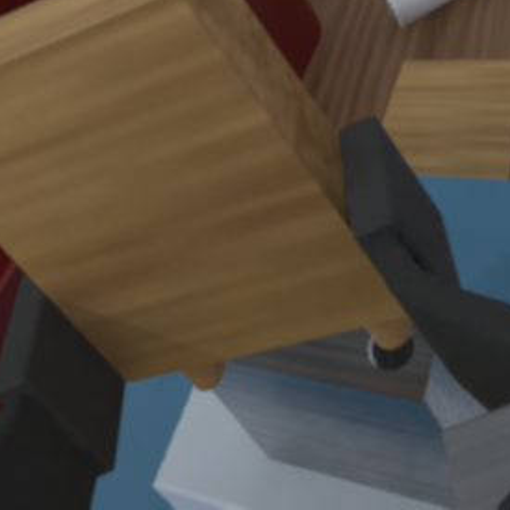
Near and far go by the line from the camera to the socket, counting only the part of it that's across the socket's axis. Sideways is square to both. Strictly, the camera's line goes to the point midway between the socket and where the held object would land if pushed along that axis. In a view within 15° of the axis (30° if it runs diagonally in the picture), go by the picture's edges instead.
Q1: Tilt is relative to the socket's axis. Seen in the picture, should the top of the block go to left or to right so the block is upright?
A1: right
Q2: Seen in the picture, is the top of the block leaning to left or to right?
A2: left
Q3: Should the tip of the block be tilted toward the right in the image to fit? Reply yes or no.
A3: no
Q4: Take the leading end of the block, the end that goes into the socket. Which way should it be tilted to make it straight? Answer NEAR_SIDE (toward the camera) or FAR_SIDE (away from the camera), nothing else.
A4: FAR_SIDE
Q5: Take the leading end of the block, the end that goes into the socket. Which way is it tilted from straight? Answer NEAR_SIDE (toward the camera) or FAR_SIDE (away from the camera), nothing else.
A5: NEAR_SIDE
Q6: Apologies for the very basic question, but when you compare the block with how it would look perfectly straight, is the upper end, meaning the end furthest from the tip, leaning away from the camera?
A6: Yes
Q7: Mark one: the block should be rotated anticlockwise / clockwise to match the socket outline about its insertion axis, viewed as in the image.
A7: clockwise
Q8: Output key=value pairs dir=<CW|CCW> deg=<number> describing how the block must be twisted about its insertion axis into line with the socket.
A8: dir=CW deg=18
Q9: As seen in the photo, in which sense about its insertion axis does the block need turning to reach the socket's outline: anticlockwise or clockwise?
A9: clockwise
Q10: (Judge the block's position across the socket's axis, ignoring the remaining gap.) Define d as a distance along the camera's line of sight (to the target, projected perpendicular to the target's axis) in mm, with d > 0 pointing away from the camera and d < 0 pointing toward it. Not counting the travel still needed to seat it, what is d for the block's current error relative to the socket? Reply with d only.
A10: -7.1
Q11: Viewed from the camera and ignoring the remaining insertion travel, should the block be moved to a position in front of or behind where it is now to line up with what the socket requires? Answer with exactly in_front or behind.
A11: behind
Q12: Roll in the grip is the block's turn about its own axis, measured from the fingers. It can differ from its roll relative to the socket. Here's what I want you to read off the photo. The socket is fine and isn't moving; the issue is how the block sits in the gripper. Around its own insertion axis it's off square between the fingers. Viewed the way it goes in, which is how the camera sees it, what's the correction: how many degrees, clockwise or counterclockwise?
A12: 9 degrees counterclockwise
